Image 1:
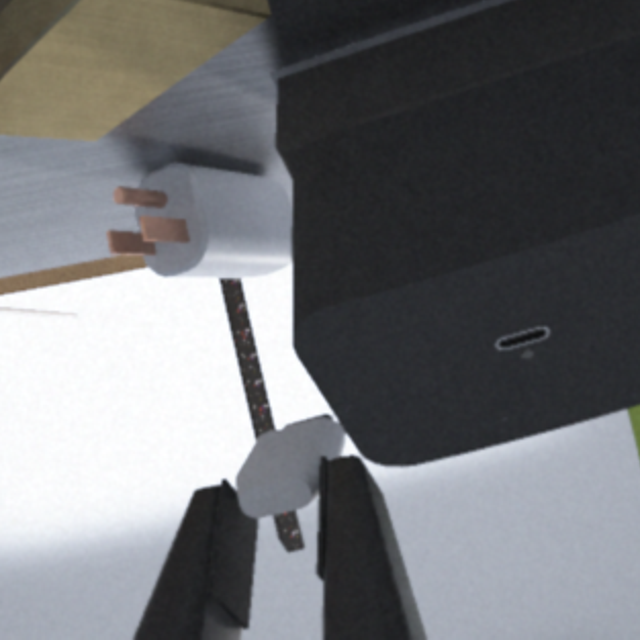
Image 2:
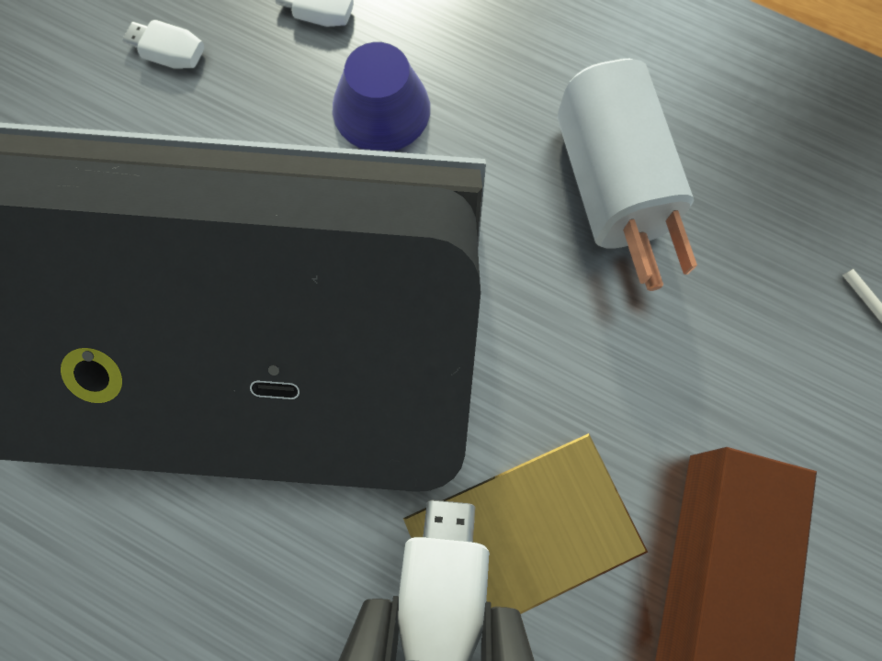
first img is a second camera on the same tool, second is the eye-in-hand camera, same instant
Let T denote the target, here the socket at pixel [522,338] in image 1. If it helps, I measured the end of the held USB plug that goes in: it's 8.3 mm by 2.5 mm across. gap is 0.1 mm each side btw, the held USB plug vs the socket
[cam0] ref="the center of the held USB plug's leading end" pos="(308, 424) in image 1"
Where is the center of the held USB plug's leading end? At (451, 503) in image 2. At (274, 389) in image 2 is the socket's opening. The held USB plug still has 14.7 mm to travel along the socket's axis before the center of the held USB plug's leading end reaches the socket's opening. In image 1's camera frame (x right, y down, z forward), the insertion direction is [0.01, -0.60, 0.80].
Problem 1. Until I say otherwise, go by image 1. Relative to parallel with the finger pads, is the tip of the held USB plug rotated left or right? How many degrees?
left, 2°
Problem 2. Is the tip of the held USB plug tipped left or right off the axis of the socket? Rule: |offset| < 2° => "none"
right
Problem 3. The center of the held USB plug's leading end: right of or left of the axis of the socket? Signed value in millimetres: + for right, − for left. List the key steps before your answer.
Tip at (308, 424), socket at (522, 338)
Gap along the axis ≈ 14.7 mm
Pushed straight in, it lands at (307, 350)
Its miss has a component of 215.9 px left
Scale that way ≈ 6.11 px/mm
Offset = 215.9 / 6.11 = 35.3 mm
Answer: -35.3
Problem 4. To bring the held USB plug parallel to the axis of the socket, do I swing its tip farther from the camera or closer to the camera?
closer
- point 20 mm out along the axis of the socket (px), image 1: (545, 438)
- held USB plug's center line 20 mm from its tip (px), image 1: (282, 482)
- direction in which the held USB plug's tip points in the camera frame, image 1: [0.19, -0.07, 0.98]
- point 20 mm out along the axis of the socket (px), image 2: (241, 449)
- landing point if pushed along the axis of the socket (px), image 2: (452, 455)
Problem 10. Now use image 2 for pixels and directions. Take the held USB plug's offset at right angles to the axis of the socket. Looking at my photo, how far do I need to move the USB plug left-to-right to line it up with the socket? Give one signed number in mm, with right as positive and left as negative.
-35.3 mm
